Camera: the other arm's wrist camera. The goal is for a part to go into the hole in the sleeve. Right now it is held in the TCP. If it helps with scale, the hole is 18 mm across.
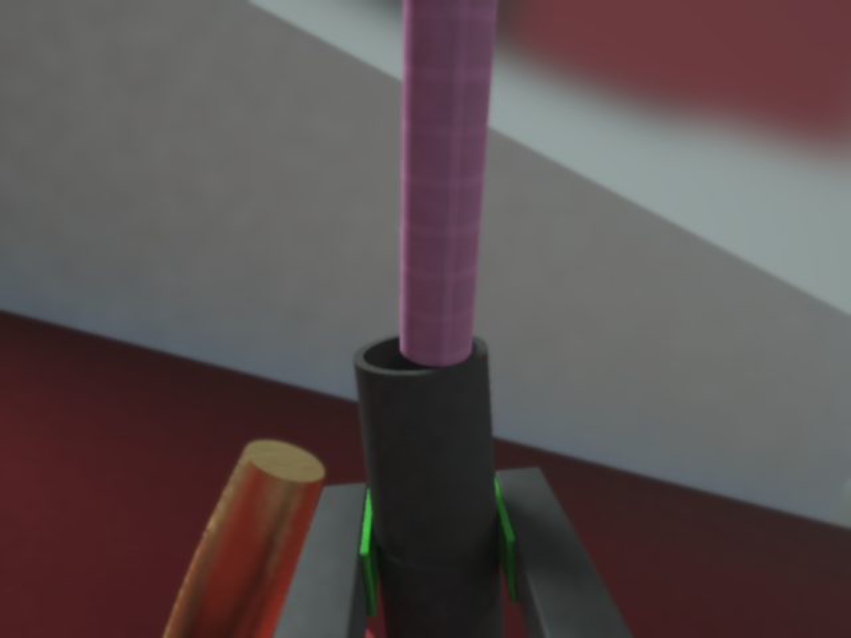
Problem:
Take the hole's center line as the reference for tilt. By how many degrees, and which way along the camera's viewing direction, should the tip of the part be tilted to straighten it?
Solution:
13° toward the camera
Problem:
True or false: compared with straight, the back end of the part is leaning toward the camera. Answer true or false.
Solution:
true
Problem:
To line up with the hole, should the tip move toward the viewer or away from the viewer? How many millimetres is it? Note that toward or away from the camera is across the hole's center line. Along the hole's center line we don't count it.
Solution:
3 mm away
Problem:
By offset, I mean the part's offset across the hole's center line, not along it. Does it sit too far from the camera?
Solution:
No.
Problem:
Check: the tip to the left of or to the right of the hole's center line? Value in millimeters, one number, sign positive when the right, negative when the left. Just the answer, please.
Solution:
2
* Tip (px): [435, 347]
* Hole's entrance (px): [420, 350]
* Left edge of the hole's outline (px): [363, 355]
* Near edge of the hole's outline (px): [421, 370]
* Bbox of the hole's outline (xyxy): [363, 333, 477, 370]
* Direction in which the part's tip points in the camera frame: [-0.03, 0.88, 0.47]
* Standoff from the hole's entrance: 1 mm
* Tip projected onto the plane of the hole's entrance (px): [436, 355]
